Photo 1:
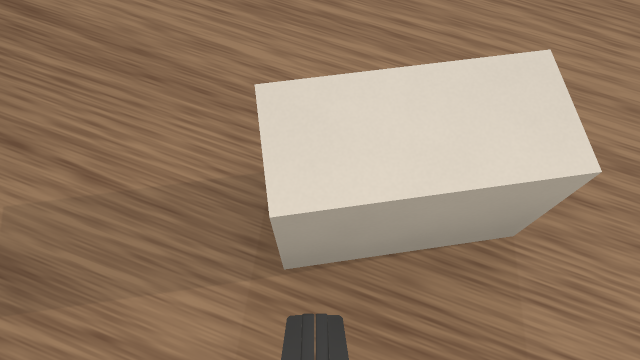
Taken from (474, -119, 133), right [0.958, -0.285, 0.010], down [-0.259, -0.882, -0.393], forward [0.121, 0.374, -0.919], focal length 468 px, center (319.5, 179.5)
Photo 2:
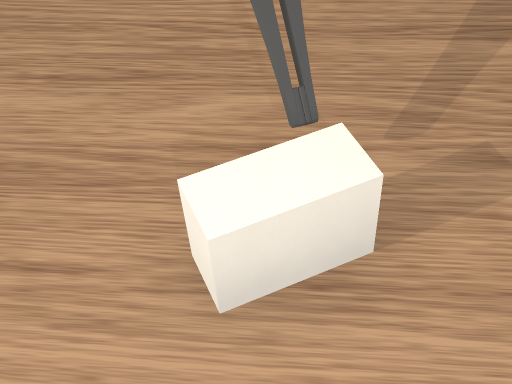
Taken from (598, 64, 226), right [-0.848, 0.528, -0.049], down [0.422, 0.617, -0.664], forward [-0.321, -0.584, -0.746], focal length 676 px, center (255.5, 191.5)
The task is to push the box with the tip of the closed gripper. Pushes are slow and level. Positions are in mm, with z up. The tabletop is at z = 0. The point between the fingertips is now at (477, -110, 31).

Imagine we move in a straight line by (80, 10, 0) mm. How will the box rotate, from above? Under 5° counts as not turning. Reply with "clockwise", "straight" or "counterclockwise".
straight
